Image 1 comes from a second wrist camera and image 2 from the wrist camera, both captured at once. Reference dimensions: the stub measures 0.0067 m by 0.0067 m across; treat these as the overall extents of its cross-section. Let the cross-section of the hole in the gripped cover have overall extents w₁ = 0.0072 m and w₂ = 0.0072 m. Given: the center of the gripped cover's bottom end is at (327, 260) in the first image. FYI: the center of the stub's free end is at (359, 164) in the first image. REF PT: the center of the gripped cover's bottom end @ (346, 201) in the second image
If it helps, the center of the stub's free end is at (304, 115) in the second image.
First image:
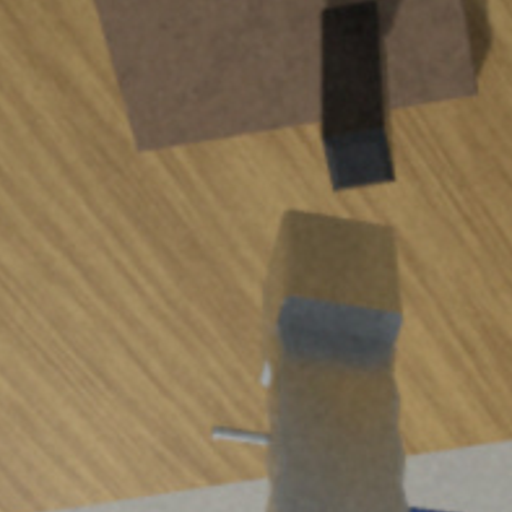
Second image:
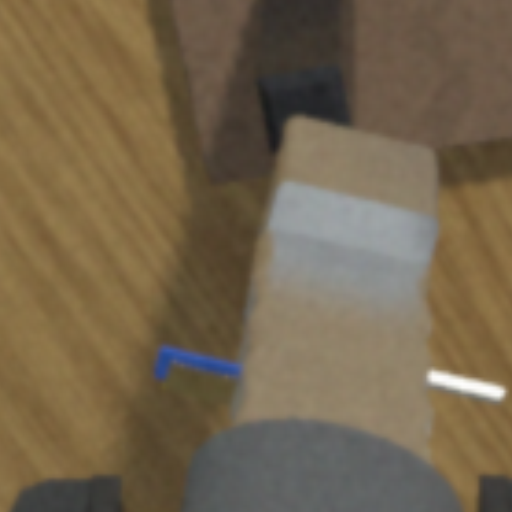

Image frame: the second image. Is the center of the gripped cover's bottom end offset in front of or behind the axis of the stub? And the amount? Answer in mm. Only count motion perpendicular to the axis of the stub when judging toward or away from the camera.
0.8 mm in front

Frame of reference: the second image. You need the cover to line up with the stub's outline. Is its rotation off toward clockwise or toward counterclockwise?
It's off toward clockwise.

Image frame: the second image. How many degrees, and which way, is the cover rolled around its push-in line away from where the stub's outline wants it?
24° clockwise.

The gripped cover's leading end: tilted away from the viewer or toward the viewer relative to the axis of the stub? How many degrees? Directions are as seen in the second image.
4° away

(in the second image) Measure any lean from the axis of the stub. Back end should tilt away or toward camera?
away

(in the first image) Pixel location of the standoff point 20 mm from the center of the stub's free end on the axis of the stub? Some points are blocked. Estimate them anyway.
(363, 273)

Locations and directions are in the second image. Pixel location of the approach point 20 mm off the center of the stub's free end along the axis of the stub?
(298, 229)

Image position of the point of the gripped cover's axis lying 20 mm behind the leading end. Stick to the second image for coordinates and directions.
(338, 316)

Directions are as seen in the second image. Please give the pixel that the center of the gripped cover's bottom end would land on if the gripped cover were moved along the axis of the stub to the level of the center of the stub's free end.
(347, 107)

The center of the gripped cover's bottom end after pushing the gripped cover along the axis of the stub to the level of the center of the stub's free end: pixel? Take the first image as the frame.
(326, 170)
